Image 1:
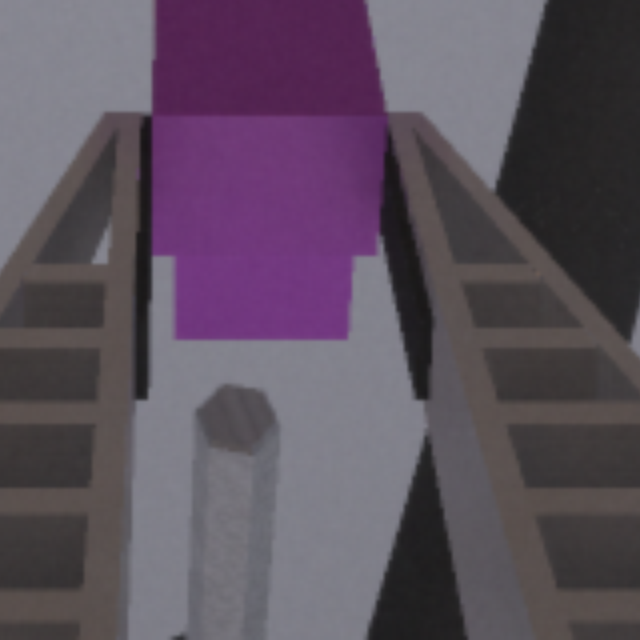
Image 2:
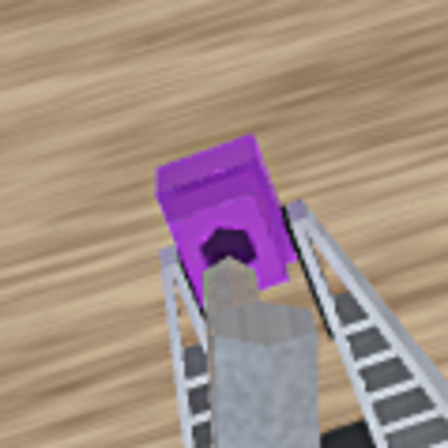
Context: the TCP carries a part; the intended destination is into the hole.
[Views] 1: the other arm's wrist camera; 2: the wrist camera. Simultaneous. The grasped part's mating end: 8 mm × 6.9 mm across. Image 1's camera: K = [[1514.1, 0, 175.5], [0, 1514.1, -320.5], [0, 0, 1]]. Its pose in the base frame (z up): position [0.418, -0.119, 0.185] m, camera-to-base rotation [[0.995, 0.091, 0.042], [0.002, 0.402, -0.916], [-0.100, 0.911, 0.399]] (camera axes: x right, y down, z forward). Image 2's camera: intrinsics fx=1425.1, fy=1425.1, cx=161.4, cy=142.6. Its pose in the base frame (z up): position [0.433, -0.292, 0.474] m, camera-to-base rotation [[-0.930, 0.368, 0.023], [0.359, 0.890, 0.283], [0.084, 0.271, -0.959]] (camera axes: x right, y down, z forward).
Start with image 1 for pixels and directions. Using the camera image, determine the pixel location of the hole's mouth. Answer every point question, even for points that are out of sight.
(256, 269)
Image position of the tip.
(238, 414)
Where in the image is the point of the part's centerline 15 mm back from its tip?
(232, 522)
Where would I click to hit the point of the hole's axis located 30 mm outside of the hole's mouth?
(248, 514)
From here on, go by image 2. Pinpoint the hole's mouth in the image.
(228, 252)
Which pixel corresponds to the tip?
(229, 284)
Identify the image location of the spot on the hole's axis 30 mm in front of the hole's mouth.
(235, 338)
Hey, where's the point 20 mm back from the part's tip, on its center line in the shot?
(236, 345)
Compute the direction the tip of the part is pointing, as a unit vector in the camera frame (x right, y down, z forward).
[0.01, -0.26, 0.96]
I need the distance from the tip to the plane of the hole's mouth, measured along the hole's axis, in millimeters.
22 mm
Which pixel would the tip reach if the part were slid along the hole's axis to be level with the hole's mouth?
(225, 225)
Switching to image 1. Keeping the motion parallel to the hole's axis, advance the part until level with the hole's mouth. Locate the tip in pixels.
(242, 231)
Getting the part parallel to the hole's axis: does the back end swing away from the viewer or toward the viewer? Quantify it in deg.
toward, 1.1 degrees
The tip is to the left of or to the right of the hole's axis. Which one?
left
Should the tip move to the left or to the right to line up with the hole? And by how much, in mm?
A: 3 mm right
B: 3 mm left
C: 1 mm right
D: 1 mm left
C
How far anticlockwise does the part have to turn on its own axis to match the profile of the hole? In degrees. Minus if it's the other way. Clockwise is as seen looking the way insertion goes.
18.5
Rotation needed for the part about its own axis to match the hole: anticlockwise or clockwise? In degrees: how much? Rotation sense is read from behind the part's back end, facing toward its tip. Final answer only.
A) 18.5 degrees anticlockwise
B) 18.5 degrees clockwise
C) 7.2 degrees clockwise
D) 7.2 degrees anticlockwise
A
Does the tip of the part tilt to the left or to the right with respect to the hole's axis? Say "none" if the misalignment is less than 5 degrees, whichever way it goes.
none
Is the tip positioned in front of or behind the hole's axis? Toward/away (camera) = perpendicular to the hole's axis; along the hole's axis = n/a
behind
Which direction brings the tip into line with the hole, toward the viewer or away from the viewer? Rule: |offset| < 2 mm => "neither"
toward
